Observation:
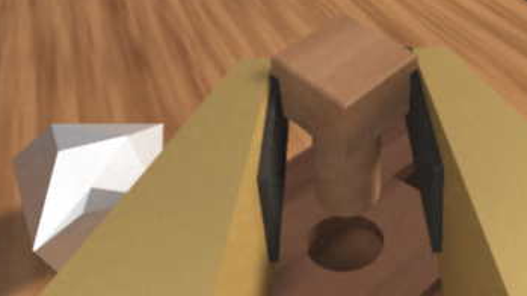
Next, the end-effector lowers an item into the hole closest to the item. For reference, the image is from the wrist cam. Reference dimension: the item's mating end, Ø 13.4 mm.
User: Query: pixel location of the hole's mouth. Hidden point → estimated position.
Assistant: (344, 241)
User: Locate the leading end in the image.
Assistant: (347, 195)
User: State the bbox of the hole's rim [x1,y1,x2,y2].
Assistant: [305, 214, 383, 271]
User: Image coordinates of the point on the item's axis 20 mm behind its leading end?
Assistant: (345, 129)
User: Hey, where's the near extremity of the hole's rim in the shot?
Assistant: (346, 271)
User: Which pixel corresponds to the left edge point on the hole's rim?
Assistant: (305, 244)
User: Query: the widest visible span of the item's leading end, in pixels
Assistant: 49
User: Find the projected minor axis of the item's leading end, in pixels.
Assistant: 39
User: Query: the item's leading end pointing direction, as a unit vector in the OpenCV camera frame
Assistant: [0.03, 0.76, 0.65]
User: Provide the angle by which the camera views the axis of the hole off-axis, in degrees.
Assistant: 45
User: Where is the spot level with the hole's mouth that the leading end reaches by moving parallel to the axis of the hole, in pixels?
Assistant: (350, 229)
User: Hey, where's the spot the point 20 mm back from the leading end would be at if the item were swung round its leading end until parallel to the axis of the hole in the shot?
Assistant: (341, 116)
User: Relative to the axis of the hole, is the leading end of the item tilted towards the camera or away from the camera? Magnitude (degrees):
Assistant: 11 deg away
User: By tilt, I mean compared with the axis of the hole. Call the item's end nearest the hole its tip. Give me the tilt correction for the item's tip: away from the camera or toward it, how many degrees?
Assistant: Toward the camera, 11°
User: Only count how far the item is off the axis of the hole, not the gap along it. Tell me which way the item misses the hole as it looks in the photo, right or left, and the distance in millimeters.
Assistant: Right, 1.5 millimeters
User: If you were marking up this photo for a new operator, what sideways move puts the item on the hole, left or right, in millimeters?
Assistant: Left, 1.5 mm
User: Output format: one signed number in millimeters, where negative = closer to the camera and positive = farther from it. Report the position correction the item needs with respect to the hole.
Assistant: -3.4
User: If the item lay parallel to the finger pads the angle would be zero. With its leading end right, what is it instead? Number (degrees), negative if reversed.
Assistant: -1
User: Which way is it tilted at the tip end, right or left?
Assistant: left
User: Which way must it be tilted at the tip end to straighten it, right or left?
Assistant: right
